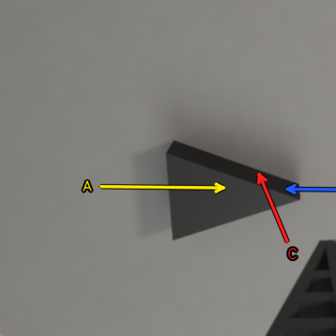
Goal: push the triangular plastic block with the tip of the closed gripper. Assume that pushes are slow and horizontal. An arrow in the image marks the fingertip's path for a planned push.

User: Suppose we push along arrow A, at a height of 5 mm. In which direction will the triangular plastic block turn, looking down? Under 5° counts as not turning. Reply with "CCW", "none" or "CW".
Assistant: none
